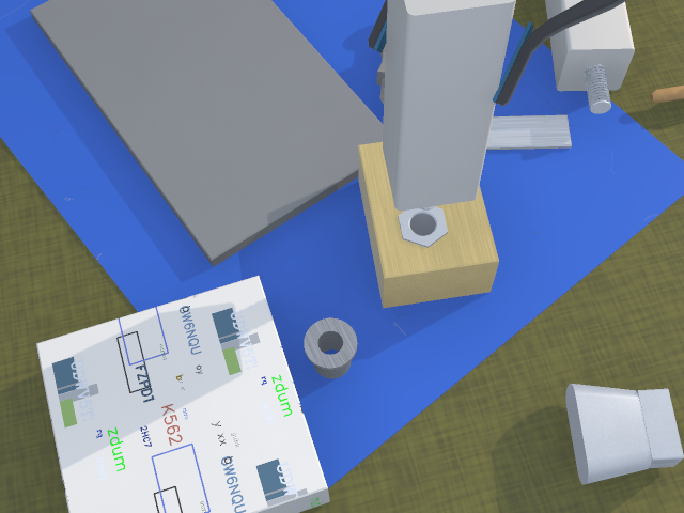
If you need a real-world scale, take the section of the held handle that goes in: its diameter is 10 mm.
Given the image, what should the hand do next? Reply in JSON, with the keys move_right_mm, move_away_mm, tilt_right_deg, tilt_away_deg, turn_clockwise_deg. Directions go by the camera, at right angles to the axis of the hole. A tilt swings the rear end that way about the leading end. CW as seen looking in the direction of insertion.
{"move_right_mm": 0.0, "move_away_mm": 0.0, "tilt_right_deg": 0, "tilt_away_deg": 0, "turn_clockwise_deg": 0}
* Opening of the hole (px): [422, 223]
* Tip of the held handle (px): [425, 200]
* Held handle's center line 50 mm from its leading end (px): [433, 126]
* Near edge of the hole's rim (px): [421, 234]
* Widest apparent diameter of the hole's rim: 26 px
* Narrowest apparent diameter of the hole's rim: 22 px
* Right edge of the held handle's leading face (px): [437, 201]
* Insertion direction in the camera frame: [0.02, 0.45, 0.89]
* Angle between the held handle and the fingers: 56 degrees
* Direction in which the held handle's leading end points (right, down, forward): [0.02, 0.45, 0.89]
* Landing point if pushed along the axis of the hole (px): [422, 223]
